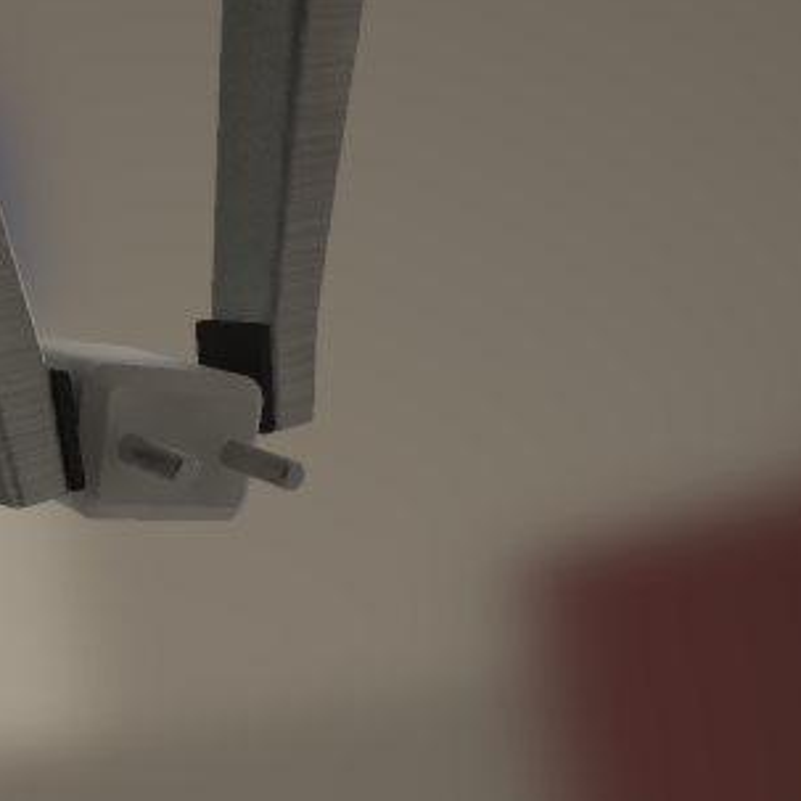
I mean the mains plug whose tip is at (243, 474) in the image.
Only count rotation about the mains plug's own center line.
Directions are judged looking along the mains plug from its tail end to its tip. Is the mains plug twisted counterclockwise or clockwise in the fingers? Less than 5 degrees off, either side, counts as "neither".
counterclockwise
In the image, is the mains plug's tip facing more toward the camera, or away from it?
toward
